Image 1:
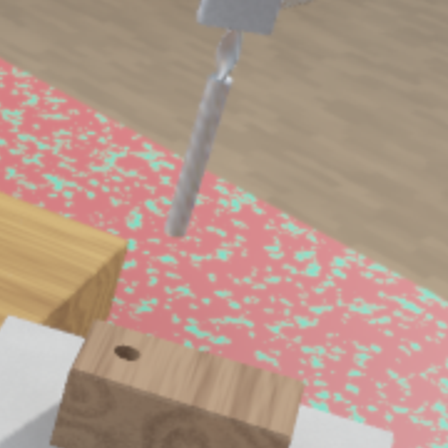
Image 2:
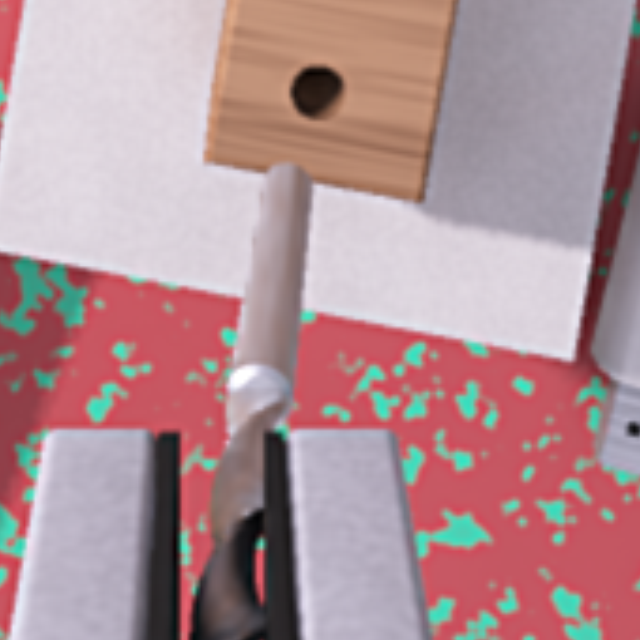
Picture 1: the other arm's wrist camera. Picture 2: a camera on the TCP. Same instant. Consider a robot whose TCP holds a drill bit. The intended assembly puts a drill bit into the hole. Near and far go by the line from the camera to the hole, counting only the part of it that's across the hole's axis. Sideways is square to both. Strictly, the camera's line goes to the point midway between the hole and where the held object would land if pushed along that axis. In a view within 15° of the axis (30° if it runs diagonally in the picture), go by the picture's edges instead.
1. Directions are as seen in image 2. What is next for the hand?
Swing the drill bit's rear end 3° to the right, pivoting on its leading end. Move the drill bit 2.7 mm to the right and 2.4 mm further from the camera. Then push it straight in.
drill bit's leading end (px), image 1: (174, 234)
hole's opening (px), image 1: (127, 352)
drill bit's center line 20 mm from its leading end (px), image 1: (204, 130)
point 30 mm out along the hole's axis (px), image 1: (167, 214)
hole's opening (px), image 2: (318, 92)
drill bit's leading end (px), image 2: (288, 186)
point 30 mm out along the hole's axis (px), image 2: (326, 249)
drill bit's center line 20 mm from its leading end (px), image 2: (270, 319)
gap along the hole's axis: 24.9 mm
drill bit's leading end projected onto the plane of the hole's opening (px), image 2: (287, 66)
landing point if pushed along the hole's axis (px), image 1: (140, 347)
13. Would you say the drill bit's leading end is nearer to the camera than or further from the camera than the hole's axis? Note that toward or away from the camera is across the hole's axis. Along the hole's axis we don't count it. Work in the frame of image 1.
further
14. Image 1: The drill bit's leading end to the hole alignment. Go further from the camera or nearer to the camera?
nearer
